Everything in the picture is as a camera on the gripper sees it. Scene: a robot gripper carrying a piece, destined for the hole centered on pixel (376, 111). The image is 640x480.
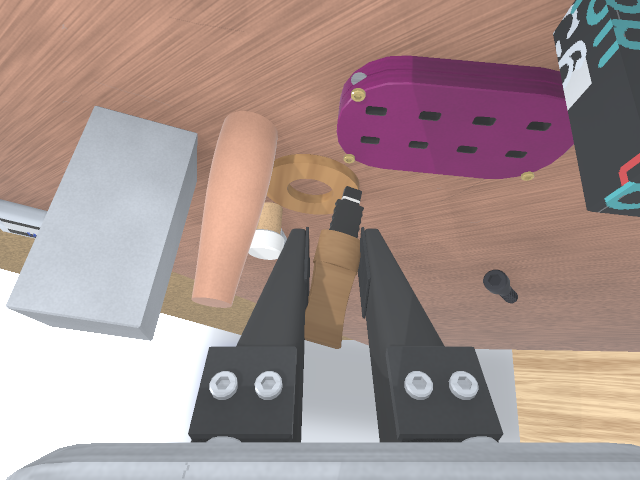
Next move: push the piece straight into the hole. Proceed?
No. Swing the piece's tail end 7° right and 2° away from the camera, pivoting on its tip. Turn it 13° counterclockwise, as seen from its tail end. Shift the piece 5.2 mm right and 9.0 mm towards the camera. Then slide it straight in.

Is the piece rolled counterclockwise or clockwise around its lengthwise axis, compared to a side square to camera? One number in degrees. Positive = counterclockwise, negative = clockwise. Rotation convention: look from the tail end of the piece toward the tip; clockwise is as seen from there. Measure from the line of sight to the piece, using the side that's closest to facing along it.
-12

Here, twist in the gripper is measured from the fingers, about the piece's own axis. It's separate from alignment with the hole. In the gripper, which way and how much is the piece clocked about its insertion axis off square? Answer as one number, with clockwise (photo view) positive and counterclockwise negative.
14°

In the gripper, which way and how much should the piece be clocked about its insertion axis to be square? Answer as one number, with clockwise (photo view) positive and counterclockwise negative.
-14°

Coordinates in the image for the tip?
(353, 190)

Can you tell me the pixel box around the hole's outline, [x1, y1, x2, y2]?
[365, 106, 387, 115]

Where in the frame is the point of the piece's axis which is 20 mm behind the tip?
(339, 248)

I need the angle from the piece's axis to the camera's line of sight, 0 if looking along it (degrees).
57

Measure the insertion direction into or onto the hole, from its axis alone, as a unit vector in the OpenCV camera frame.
[0.11, -0.91, 0.39]

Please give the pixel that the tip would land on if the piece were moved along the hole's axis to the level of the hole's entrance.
(358, 129)
